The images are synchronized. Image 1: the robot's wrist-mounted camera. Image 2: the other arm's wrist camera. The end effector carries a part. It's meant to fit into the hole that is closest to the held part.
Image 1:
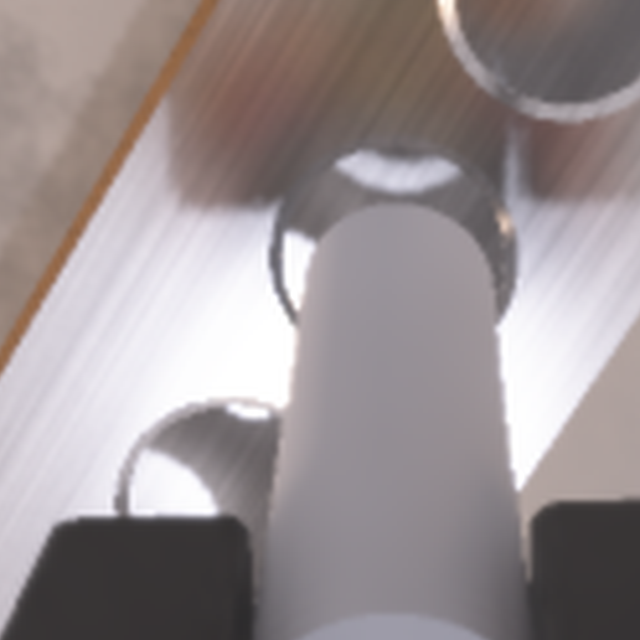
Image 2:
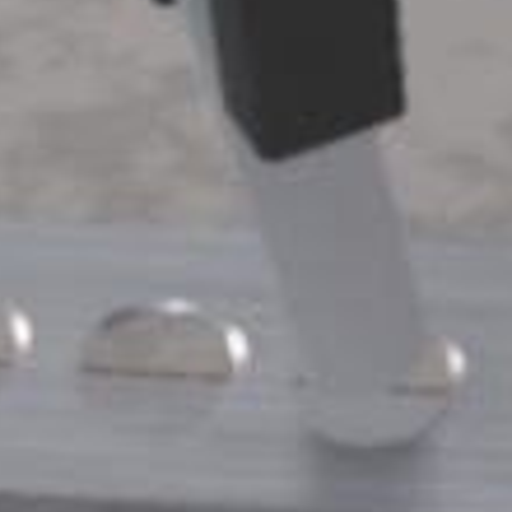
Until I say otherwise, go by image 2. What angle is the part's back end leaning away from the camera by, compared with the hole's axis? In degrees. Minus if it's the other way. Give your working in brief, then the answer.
If it were straight, the part would be seen about 43° from end-on
It's seen about 41° from end-on
Its back end leans 43 - 41 = 2° toward the camera, so its tip points away from the camera
=> -2
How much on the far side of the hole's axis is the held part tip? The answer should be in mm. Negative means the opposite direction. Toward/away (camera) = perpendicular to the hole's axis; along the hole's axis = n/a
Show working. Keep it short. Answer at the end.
Image 2: tip at [363, 350], hole at [375, 377]
Image 1: tip at [398, 292], hole at [394, 261]
Let g be the gap along the axis, d the offset away from image 2's camera, and s the offset to the right in image 2
s ≈ -1.3 mm
In image 2 it looks 3.9 mm out along the axis: 0.67 g + 0.74 d = 3.9
In image 1 it looks 0.4 mm across the axis (right is positive): -0.95 d + 0.32 s = 0.4
Solving: g = 6.8 mm, d = -0.9 mm
=> -0.9
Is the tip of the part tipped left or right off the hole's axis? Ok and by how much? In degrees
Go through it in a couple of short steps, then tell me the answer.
Tip at [363, 350]
30 mm back along its center line: [320, 204]
If it were straight, that would be at [347, 194]
The difference has a component of 27.6 px left
At about 7.71 px/mm, that's 27.6 / 7.71 = 3.6 mm
Its back end leans asin(3.6 / 30) = 7° that way, so its tip points right
=> 7° right
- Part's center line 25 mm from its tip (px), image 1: [396, 398]
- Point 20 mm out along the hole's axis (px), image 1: [393, 311]
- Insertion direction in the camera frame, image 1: [-0.05, -0.37, 0.93]
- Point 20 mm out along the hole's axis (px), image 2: [365, 279]
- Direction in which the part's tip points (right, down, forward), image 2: [0.12, 0.69, 0.72]
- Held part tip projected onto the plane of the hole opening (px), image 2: [366, 383]
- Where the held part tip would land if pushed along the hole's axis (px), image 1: [398, 276]
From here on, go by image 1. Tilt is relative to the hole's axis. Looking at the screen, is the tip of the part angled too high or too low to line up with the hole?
Too high
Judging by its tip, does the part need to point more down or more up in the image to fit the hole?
down
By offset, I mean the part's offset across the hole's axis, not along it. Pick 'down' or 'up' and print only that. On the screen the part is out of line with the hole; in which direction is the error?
down
